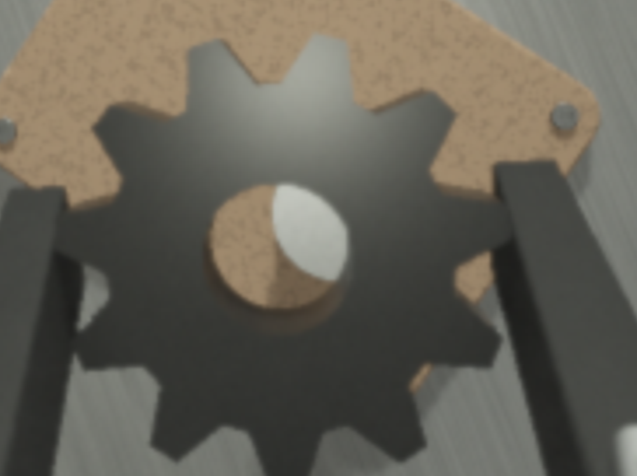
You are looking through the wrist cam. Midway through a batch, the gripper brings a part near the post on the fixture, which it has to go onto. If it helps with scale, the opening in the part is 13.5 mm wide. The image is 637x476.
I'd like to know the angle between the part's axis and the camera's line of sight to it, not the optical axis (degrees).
9

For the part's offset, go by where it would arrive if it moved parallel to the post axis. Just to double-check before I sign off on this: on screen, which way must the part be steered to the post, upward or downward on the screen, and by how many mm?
Upward, 2 mm

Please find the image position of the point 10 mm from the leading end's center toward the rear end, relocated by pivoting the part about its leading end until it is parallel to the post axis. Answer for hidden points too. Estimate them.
(277, 257)

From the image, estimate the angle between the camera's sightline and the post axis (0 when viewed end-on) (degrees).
8

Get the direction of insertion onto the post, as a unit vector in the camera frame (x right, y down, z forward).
[0.14, 0.04, 0.99]

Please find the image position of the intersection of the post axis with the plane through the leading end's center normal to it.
(339, 217)

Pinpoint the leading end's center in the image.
(279, 240)

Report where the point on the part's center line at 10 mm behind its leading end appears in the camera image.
(277, 257)

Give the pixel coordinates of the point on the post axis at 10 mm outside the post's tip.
(342, 229)

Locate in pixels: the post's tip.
(338, 214)

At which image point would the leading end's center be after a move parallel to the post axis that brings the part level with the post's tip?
(279, 237)

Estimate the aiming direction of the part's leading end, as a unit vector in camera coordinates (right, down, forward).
[0.14, 0.04, 0.99]
